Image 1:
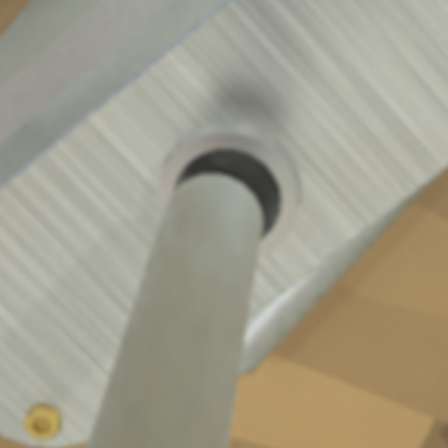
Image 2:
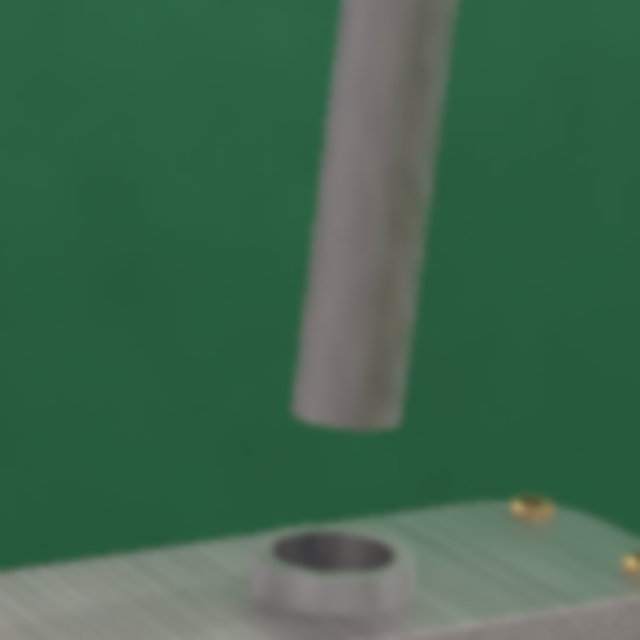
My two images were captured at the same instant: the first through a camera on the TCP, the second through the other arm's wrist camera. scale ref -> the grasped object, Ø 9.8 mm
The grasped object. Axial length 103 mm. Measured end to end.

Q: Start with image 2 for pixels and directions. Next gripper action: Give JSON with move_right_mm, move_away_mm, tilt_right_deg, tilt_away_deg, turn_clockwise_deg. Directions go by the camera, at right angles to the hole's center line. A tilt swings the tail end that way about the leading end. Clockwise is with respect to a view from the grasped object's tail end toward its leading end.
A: {"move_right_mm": -0.2, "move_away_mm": -2.3, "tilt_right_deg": -3, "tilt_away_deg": -3, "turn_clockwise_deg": 0}
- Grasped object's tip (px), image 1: [212, 221]
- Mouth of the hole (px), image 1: [227, 199]
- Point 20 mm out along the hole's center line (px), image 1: [205, 273]
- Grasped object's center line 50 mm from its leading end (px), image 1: [162, 432]
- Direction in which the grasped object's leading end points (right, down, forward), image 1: [-0.08, -0.31, 0.95]
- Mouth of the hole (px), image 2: [333, 552]
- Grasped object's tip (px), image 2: [345, 415]
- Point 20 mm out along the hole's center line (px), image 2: [349, 341]
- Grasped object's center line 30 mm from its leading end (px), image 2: [389, 80]
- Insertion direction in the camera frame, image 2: [0.01, 0.92, 0.39]
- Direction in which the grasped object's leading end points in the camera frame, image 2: [-0.05, 0.93, 0.35]
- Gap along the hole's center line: 12.4 mm
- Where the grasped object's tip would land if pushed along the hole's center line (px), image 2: [336, 544]
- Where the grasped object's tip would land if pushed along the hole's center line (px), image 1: [226, 178]
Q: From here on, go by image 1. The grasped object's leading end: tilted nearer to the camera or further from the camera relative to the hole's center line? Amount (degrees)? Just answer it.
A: Further, 4 degrees
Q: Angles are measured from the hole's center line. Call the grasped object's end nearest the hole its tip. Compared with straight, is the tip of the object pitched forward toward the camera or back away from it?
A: The tip is pitched back away from the camera.
